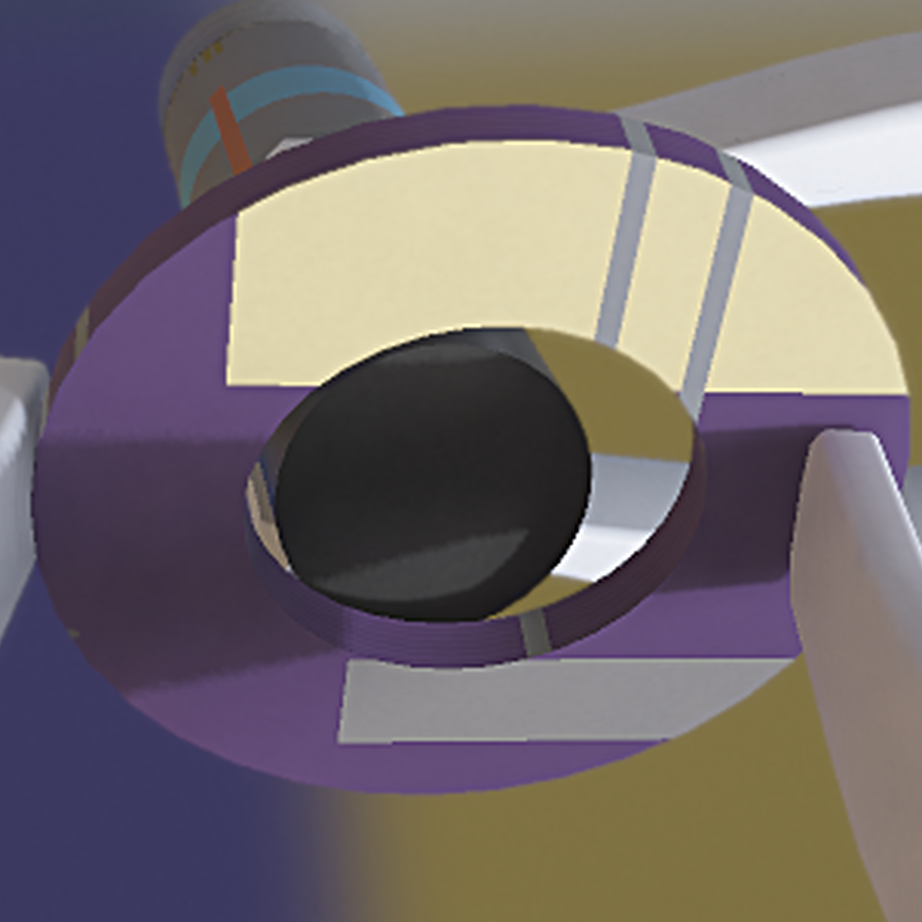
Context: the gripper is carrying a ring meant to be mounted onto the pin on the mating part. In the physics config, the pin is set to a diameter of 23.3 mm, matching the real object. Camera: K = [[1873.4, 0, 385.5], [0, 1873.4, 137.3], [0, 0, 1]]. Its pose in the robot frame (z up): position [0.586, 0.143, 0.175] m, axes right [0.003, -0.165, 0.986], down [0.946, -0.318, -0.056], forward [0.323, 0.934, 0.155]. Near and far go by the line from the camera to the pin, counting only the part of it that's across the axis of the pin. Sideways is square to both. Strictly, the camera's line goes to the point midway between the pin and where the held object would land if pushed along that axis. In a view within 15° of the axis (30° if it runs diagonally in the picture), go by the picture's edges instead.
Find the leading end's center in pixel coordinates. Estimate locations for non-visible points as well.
(468, 464)
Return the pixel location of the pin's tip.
(435, 492)
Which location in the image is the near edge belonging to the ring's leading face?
(307, 139)
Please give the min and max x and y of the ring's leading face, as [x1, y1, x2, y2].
[39, 103, 886, 746]
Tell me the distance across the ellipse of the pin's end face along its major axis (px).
325
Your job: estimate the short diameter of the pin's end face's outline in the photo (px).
279
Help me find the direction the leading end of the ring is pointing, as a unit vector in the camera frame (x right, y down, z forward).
[-0.10, -0.54, 0.83]
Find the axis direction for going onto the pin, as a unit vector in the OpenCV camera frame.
[-0.19, -0.32, 0.93]
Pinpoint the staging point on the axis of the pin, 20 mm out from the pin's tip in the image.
(504, 652)
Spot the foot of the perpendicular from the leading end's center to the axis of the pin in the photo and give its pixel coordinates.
(459, 547)
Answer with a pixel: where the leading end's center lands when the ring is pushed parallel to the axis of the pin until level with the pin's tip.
(444, 413)
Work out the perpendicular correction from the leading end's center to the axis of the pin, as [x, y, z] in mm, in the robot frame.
[6.3, 0.0, -0.6]
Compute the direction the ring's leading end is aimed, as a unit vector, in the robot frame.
[-0.25, 0.97, 0.06]
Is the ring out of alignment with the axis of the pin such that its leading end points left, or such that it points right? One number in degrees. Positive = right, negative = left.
+10
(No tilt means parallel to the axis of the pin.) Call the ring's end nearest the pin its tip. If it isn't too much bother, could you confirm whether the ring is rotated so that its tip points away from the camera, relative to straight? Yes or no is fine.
No
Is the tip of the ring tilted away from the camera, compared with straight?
No
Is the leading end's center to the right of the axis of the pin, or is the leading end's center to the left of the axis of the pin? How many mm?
3 mm right
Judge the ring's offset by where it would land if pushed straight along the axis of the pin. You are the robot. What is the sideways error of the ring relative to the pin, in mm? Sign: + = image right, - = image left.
+3 mm
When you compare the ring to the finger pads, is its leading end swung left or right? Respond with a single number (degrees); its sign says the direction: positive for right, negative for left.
-10
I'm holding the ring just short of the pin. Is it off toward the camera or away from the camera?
It's off toward the camera.
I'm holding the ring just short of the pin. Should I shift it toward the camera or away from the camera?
I should shift it away from the camera.
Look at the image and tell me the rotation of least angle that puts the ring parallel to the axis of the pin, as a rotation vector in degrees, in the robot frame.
[-5, 0, -14]
